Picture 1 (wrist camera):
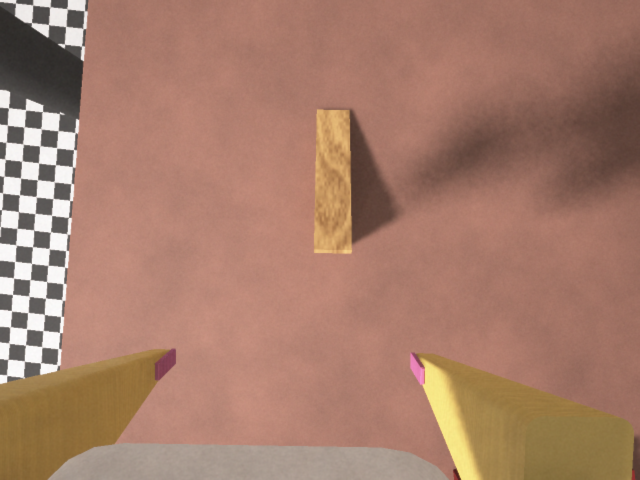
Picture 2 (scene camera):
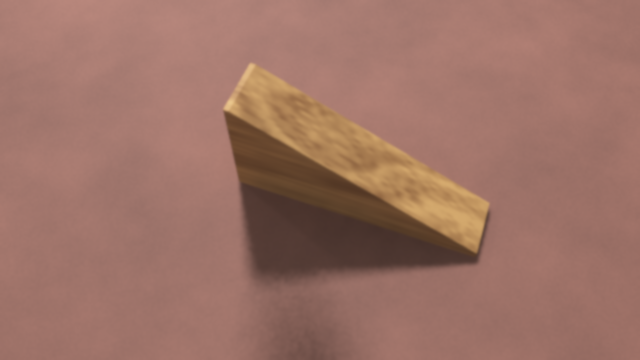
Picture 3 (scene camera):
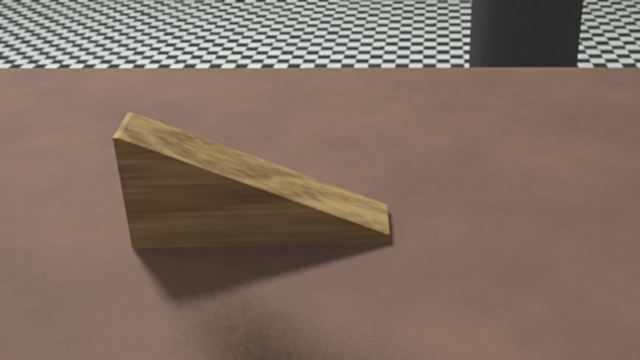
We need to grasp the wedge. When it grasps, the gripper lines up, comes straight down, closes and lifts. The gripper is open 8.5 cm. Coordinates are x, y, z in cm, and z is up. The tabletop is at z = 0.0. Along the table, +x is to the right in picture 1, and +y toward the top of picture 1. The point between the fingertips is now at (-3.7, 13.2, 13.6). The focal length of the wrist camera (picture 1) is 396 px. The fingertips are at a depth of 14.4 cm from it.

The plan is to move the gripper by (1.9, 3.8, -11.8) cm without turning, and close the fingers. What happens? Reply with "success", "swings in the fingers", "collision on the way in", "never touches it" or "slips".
success

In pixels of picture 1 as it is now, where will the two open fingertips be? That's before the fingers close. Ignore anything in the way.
(269, 236) and (399, 238)

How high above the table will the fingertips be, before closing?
1.8 cm
